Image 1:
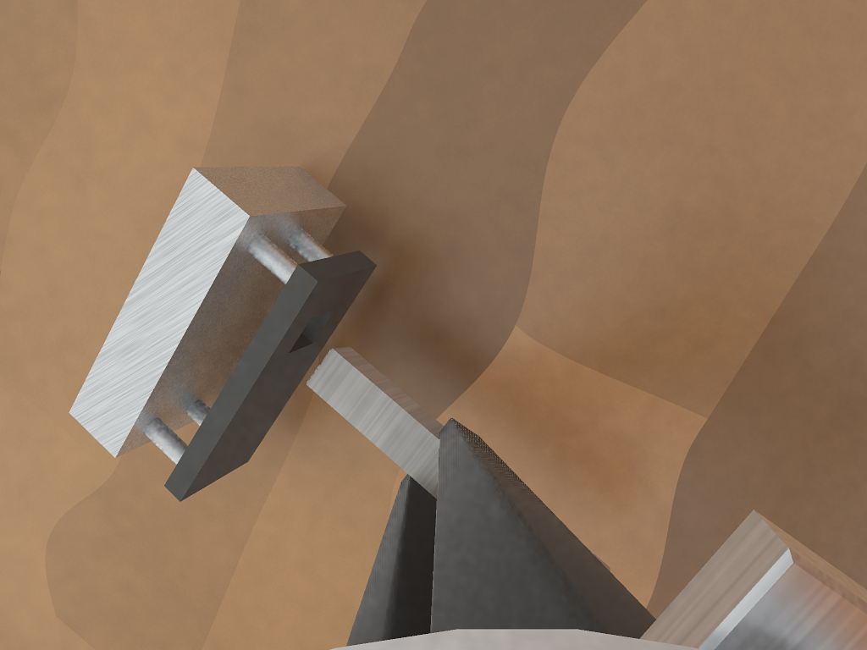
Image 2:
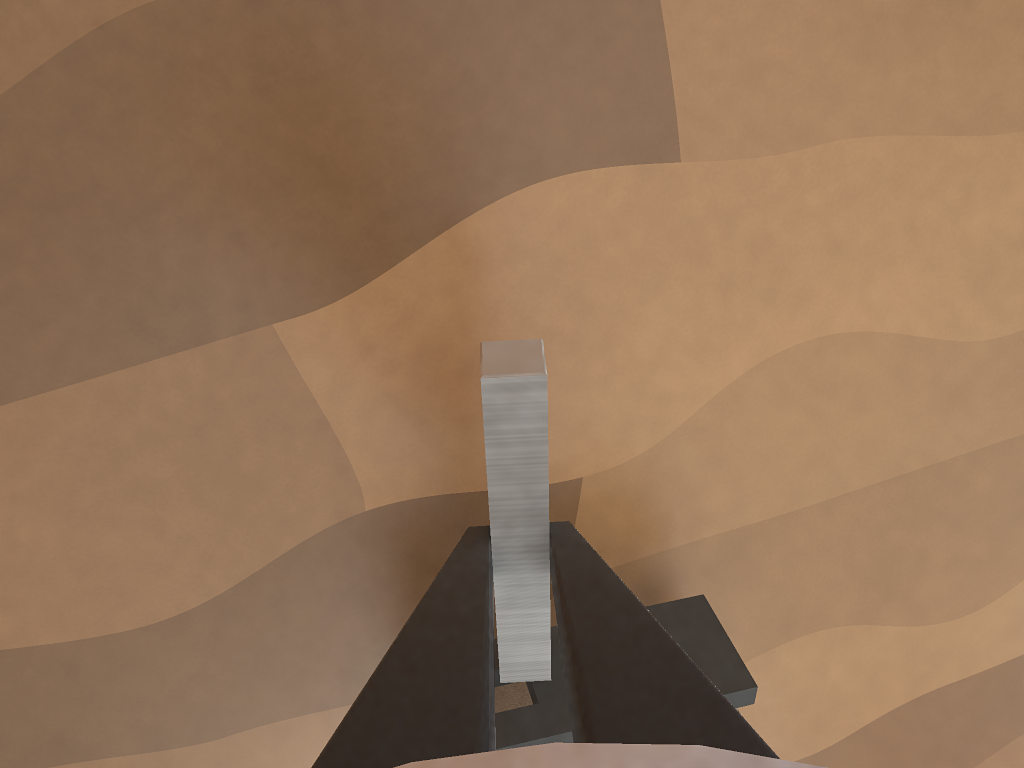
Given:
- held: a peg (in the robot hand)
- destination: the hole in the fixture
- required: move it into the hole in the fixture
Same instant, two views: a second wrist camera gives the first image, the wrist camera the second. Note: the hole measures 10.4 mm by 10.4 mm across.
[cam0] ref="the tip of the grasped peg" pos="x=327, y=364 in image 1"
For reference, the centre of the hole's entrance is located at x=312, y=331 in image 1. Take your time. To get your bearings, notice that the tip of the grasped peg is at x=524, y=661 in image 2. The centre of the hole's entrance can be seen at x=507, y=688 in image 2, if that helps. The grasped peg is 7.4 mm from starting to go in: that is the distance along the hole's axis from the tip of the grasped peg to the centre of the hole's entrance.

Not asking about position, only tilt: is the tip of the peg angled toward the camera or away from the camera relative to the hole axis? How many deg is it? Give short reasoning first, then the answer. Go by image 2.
If it were straight, the peg would be seen about 39° from end-on
It's seen about 38° from end-on
Its tail end leans 39 - 38 = 1° toward the camera, so its tip points away from the camera
Answer: away, 1°

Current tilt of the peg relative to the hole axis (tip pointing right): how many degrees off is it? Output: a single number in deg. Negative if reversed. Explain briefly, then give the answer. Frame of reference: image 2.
Tip at x=524, y=661
50 mm back along its center line: x=517, y=476
If it were straight, that would be at x=523, y=470
The difference has a component of 6.2 px left
At about 5.8 px/mm, that's 6.2 / 5.8 = 1.1 mm
Its tail end leans asin(1.1 / 50) = 1° that way, so its tip points right
Answer: +1

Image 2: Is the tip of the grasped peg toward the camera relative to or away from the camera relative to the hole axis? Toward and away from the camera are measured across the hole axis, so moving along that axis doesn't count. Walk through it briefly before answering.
Image 2: tip at x=524, y=661, hole at x=507, y=688
Image 1: tip at x=327, y=364, hole at x=312, y=331
Let g be the gap along the axis, d the offset away from image 2's camera, and s the offset to the right in image 2
s ≈ 3.5 mm
In image 2 it looks 5.0 mm out along the axis: 0.61 g + 0.79 d - 0.01 s = 5.0
In image 1 it looks 7.5 mm out along the axis: 0.96 g + 0.28 d + 0.08 s = 7.5
Solving: g = 7.3 mm, d = 0.7 mm
Answer: away

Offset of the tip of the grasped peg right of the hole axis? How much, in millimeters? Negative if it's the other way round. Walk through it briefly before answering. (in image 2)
Tip at x=524, y=661, hole at x=507, y=688
Gap along the axis ≈ 7.4 mm
Pushed straight in, it lands at x=524, y=685
Its miss has a component of 17.0 px right
Scale that way ≈ 4.81 px/mm
Offset = 17.0 / 4.81 = 3.5 mm
Answer: +3.5

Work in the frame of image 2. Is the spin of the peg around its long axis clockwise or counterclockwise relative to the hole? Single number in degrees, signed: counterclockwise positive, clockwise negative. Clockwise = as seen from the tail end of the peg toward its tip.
-12

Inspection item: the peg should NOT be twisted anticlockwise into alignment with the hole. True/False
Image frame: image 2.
False

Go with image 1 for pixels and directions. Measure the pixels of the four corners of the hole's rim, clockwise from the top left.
x=311, y=318, x=334, y=309, x=313, y=343, x=288, y=353

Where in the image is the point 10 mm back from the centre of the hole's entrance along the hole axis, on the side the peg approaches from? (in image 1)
x=344, y=359

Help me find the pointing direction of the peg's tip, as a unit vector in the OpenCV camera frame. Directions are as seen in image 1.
[-0.76, -0.62, 0.21]

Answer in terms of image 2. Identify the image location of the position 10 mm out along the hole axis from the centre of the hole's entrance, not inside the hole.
x=506, y=656

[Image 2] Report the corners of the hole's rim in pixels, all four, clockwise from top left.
x=477, y=673, x=525, y=663, x=538, y=703, x=489, y=714

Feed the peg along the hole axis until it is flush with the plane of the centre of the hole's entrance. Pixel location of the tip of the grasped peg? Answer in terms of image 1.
x=304, y=343

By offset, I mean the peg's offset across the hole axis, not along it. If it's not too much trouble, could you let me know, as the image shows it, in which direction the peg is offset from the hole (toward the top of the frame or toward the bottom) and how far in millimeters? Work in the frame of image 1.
Toward the bottom of the frame, 3.2 mm

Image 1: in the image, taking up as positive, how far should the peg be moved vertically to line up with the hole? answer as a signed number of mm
+3.2 mm
